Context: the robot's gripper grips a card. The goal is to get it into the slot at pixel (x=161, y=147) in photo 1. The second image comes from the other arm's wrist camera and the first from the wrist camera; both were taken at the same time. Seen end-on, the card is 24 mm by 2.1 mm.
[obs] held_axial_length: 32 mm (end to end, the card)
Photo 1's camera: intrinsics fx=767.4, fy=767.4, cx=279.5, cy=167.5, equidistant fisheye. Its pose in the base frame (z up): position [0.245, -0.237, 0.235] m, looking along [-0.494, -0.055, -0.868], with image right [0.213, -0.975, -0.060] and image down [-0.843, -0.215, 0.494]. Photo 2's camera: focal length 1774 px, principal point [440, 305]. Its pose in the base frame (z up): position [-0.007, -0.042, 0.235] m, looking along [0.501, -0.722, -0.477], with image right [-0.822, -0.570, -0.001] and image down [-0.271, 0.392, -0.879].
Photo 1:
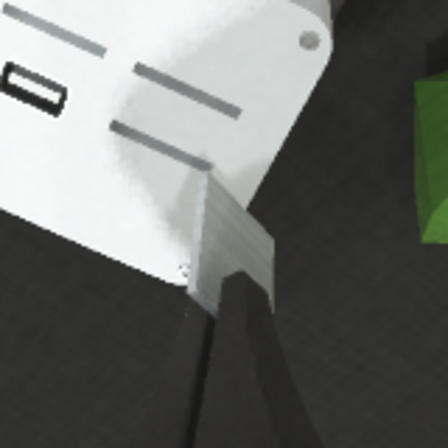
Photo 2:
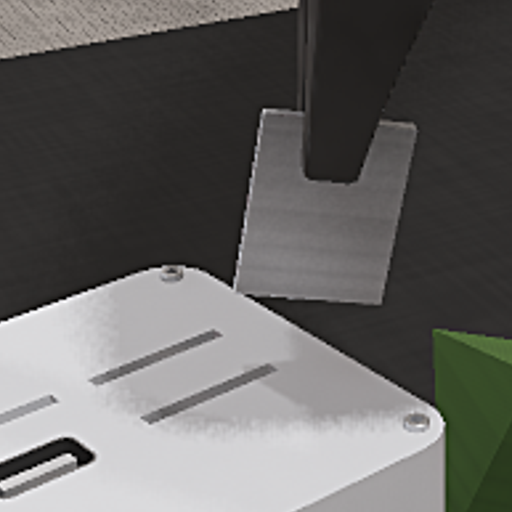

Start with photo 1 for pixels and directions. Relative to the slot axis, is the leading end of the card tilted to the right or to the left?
Left
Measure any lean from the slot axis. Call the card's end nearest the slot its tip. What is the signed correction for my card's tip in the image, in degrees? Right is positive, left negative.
6°
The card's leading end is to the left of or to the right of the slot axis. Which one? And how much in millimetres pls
19.8 mm right
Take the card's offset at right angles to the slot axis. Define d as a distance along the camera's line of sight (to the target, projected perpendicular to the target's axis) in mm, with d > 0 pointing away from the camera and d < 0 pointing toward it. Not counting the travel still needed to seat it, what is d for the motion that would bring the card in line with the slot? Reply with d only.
-2.8
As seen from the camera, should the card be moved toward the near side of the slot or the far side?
near
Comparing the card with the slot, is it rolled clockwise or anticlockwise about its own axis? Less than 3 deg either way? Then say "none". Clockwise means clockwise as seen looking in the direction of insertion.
Clockwise
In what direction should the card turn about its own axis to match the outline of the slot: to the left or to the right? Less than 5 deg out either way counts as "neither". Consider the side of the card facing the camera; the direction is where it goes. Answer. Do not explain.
Left
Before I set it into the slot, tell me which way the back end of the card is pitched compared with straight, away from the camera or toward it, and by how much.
Away from the camera by 9°
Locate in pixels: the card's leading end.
[238, 207]
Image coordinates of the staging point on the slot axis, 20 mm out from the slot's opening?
[141, 194]
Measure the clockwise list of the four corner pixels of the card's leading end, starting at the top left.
[200, 174], [208, 169], [273, 238], [265, 242]
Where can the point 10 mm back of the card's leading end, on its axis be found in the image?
[236, 241]
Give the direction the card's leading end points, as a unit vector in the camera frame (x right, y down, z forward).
[0.00, -0.65, 0.76]
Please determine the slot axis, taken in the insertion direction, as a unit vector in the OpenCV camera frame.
[0.06, -0.49, 0.87]
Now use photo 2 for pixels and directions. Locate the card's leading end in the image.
[307, 296]
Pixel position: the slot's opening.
[210, 393]
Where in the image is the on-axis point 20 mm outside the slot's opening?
[202, 281]
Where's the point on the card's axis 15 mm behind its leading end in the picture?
[322, 215]
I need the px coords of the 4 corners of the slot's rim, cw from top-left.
[139, 417], [268, 363], [278, 370], [150, 424]
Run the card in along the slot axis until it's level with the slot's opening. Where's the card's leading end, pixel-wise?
[309, 350]
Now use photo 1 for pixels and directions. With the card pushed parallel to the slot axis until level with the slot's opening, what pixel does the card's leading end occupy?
[243, 183]
